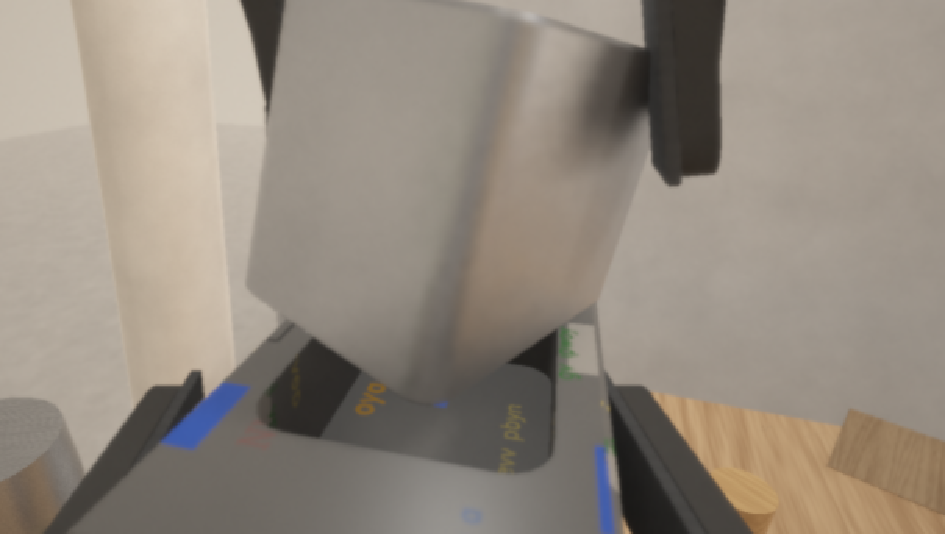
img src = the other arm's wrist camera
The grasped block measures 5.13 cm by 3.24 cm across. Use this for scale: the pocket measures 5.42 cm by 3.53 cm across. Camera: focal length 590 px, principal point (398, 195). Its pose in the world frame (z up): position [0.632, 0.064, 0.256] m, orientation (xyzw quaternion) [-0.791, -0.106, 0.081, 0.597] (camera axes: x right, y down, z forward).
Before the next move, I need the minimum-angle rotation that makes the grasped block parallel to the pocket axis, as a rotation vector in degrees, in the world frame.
[1, -12, 0]

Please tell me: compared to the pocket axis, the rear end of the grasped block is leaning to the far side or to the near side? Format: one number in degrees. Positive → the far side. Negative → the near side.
-2

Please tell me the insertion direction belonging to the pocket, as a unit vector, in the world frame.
[0.00, -0.03, -1.00]

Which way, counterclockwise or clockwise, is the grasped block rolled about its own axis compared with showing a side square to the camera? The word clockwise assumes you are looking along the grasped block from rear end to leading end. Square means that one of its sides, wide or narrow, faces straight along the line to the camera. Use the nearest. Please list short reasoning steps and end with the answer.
Across its leading end, its midline runs from (365, 250) to (535, 340)
Square to the camera, that would run from (341, 264) to (546, 319)
So it's rolled about 29° clockwise
=> Clockwise

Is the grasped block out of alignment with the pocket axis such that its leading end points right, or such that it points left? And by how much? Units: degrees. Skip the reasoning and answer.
Left, 12°

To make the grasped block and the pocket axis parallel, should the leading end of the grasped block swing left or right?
Right

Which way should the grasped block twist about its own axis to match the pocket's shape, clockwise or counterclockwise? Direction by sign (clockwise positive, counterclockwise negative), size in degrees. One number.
-24

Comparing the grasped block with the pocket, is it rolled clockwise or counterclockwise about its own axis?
Clockwise

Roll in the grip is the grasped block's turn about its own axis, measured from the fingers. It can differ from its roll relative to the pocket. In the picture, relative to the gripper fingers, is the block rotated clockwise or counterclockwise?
It's rotated clockwise.

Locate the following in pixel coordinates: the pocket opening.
(436, 335)

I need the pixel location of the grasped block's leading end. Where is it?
(441, 291)

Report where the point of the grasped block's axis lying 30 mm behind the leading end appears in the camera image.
(492, 91)

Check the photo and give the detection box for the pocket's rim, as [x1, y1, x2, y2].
[237, 262, 559, 483]

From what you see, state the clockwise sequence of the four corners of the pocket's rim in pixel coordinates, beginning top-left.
(377, 262), (559, 281), (553, 483), (237, 423)

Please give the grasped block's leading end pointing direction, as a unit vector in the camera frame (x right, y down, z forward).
[-0.20, 0.94, 0.28]

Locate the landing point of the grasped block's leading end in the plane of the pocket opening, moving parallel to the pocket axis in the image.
(440, 334)

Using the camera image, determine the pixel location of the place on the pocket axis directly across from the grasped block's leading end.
(437, 292)
